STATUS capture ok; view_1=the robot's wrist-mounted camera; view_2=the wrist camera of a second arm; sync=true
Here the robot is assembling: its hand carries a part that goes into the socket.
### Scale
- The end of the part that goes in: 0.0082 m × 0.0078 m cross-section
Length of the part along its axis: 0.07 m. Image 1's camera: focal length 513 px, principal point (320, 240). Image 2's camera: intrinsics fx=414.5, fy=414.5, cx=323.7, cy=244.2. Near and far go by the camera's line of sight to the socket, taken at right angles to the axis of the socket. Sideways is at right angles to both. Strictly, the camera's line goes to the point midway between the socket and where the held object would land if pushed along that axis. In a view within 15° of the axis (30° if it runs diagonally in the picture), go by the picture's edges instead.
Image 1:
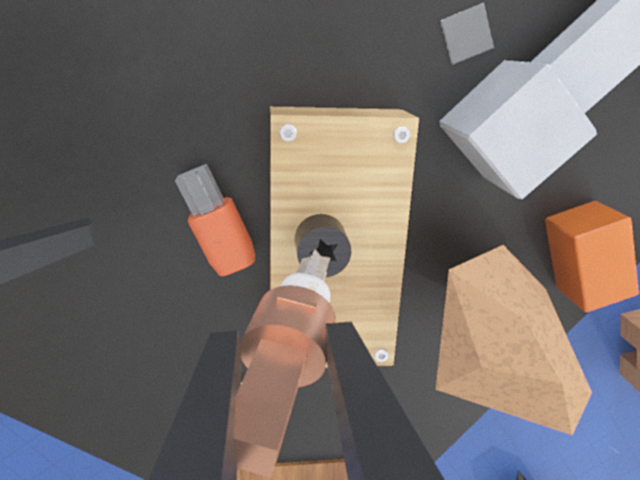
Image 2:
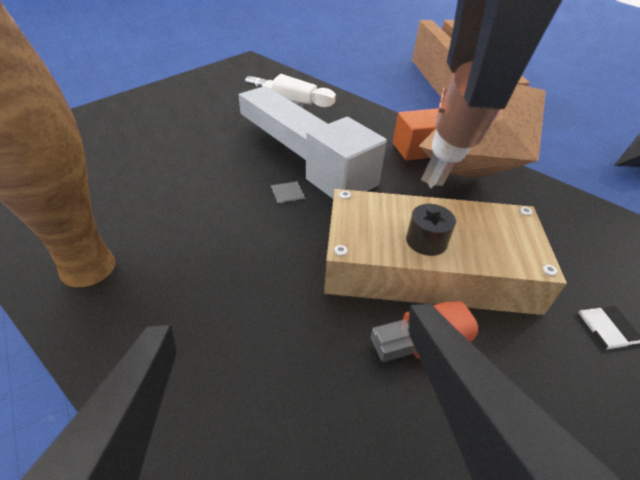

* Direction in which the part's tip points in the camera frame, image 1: [0.16, -0.42, 0.89]
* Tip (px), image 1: (316, 262)
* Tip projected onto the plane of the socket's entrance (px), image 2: (419, 223)
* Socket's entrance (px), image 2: (433, 217)
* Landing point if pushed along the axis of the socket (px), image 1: (310, 235)
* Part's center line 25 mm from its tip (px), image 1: (299, 309)
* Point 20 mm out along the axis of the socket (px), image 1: (332, 278)
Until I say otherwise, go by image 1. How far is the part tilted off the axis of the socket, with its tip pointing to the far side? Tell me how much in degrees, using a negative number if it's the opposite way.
0
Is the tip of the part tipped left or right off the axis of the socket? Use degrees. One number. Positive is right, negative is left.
16
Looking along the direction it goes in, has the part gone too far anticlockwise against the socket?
No
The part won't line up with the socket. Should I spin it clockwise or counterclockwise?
Spin it 9° counterclockwise.
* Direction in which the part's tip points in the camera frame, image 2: [-0.10, 0.49, 0.86]
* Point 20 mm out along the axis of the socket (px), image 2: (446, 178)
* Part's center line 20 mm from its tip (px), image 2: (451, 142)
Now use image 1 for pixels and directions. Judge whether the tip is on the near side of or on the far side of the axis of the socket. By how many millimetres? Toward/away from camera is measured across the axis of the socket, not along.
Near side, 7 mm
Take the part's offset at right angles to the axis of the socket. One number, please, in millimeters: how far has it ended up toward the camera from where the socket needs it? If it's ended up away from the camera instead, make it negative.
+7 mm
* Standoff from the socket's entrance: 22 mm
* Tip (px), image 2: (432, 180)
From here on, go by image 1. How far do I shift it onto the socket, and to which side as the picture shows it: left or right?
3 mm to the right
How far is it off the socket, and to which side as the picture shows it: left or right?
3 mm to the left
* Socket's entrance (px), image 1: (324, 252)
